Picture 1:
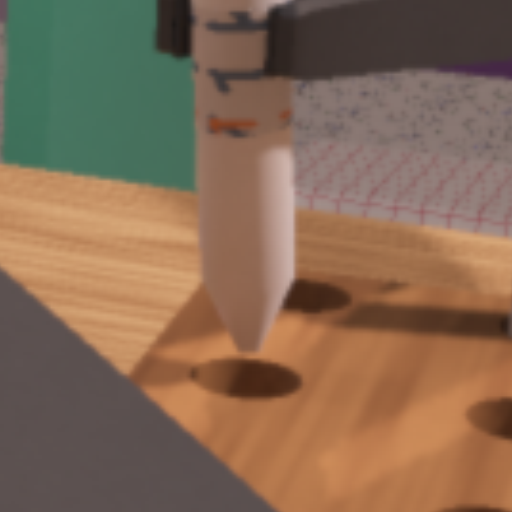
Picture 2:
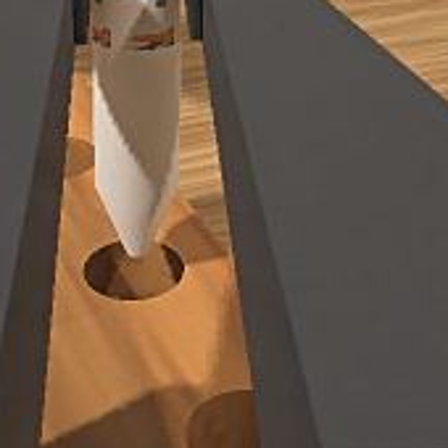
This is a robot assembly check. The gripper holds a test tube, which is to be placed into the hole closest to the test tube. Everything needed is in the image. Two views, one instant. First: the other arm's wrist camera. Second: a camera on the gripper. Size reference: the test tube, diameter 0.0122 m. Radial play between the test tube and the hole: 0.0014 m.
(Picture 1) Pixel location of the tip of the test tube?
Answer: (248, 349)
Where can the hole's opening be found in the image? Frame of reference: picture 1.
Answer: (245, 378)
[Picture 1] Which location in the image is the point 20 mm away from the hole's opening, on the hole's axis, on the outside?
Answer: (256, 236)
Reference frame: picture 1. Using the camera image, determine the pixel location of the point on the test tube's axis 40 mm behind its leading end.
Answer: (242, 64)
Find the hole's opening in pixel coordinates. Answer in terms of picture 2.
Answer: (133, 268)
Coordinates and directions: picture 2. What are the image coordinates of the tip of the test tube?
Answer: (137, 252)
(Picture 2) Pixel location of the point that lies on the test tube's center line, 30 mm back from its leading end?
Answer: (136, 55)
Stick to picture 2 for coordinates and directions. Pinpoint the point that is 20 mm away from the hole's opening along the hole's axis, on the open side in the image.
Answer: (129, 149)
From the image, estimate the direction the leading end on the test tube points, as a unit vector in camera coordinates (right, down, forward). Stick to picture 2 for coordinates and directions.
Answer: [0.00, 0.97, 0.22]
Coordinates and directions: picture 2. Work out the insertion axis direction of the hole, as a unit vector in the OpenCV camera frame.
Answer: [0.02, 0.94, 0.34]
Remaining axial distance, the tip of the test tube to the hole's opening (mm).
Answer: 3.6 mm
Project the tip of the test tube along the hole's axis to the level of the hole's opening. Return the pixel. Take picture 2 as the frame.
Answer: (138, 273)
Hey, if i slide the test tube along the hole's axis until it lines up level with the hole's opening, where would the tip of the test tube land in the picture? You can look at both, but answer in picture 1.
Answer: (246, 374)
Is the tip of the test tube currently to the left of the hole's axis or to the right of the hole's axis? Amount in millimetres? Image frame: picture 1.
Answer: Right, 0.1 mm
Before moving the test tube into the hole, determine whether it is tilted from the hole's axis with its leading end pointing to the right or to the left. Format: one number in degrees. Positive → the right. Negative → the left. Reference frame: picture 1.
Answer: 5.0
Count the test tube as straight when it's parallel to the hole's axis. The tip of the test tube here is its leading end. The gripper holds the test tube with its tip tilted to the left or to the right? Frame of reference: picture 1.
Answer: The tip is tilted to the right.
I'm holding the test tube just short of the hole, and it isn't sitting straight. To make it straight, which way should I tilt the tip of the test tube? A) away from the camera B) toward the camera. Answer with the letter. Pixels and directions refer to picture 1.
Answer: B
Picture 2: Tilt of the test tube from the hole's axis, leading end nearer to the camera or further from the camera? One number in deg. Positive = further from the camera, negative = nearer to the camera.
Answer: -7.1
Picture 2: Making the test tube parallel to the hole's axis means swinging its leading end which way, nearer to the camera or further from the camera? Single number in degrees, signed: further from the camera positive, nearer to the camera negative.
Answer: 7.1
